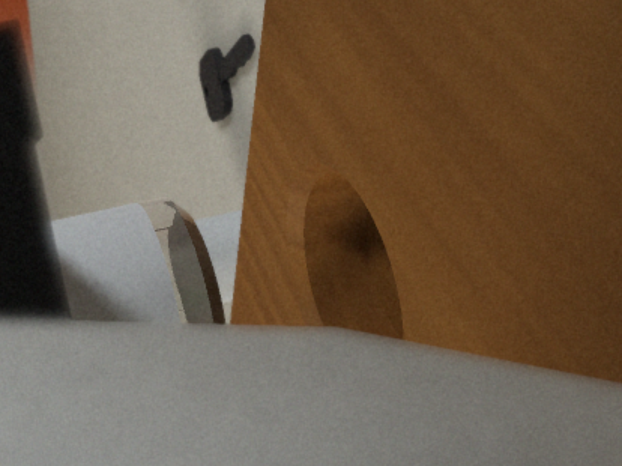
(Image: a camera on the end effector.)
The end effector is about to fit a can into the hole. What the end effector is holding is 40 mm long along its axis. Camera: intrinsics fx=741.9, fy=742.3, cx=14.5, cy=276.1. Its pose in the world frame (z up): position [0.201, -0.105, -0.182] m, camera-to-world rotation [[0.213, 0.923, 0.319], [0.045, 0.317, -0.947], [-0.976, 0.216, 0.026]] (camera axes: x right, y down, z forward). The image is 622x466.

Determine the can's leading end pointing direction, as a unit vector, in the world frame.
[0.01, -0.01, -1.00]
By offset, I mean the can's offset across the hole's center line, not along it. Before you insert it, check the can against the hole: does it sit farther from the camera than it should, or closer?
Closer
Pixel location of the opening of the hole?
[336, 285]
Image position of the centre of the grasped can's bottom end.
[197, 294]
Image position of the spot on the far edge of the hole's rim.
[299, 292]
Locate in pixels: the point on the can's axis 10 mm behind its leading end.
[128, 309]
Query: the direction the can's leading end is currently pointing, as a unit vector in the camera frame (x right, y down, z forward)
[0.98, -0.21, -0.01]
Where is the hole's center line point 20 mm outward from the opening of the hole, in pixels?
[197, 315]
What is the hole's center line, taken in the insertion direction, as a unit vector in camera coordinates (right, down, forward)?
[0.98, -0.22, -0.03]
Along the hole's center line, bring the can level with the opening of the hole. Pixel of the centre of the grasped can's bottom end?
[335, 264]
